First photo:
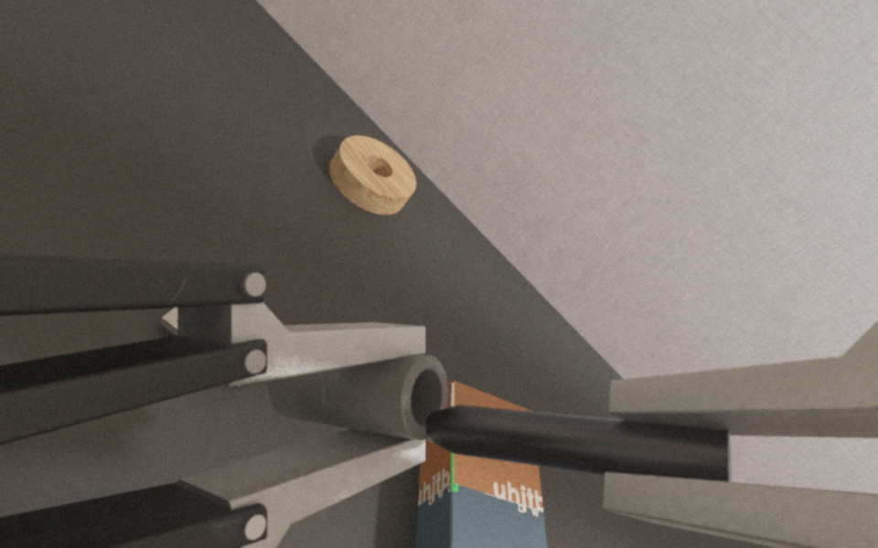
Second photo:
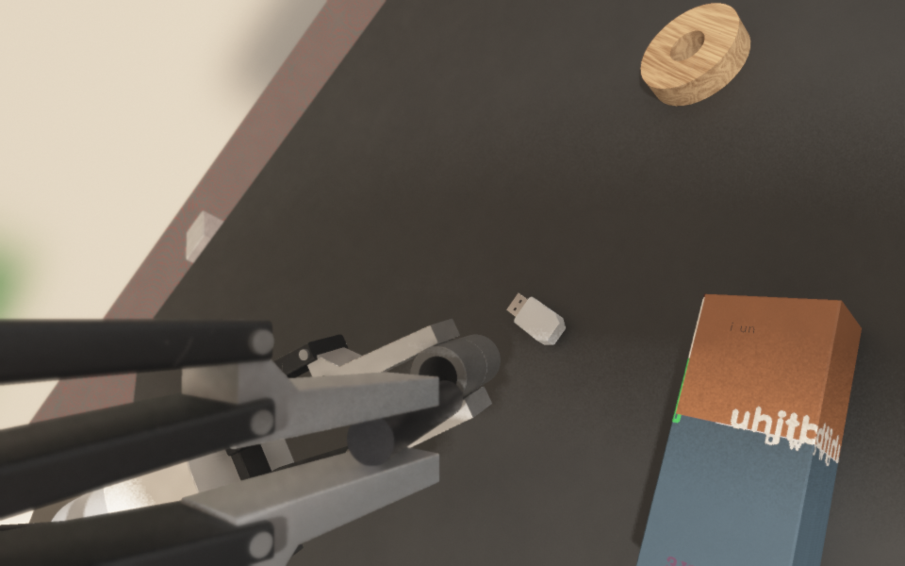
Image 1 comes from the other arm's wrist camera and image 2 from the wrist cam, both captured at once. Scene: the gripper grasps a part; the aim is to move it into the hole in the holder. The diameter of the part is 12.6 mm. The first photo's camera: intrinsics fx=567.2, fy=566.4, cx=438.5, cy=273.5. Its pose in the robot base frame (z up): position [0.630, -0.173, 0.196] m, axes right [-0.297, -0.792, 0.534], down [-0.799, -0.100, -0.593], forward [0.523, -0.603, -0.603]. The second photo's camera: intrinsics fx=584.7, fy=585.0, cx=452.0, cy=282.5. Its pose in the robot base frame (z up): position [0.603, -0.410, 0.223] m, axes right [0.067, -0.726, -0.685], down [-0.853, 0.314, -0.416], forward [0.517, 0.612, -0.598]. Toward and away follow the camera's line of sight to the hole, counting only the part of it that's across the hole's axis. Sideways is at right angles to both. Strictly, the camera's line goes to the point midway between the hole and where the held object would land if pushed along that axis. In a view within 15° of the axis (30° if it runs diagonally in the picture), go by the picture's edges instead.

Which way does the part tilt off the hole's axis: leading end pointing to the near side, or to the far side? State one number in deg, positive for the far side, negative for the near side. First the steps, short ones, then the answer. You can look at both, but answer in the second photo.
If it were straight, the part would be seen about 22° from end-on
It's seen about 19° from end-on
Its back end leans 22 - 19 = 3° to the near side, so its leading end points to the far side
=> 3

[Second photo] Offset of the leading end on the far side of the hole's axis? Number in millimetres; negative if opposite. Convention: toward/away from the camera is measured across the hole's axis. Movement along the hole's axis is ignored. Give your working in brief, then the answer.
The second photo: leading end at (451, 395), hole at (437, 376)
The first photo: leading end at (433, 426), hole at (427, 397)
Let g be the gap along the axis, d the offset away from the second photo's camera, and s the offset downward in the second photo
s ≈ 8.2 mm
In the second photo it looks -2.0 mm out along the axis: 0.38 g + 0.92 d - 0.05 s = -2.0
In the first photo it looks 2.5 mm out along the axis: 0.84 g - 0.53 d + 0.15 s = 2.5
Solving: g = 0.3 mm, d = -1.9 mm
=> -1.9
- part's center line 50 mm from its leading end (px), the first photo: (625, 448)
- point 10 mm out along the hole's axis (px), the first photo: (459, 401)
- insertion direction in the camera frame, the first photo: [-0.84, 0.02, 0.54]
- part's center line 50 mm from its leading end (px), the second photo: (401, 423)
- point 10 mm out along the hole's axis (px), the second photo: (427, 381)
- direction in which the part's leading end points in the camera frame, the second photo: [0.28, 0.03, 0.96]
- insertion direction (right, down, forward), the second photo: [0.33, -0.01, 0.95]
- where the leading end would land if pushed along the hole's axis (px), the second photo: (451, 395)
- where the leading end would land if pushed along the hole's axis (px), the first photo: (432, 426)

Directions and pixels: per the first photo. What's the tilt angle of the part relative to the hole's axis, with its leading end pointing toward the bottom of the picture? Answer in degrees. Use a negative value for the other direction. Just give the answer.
1

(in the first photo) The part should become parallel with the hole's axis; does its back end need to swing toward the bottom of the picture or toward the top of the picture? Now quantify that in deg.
down, 1 deg
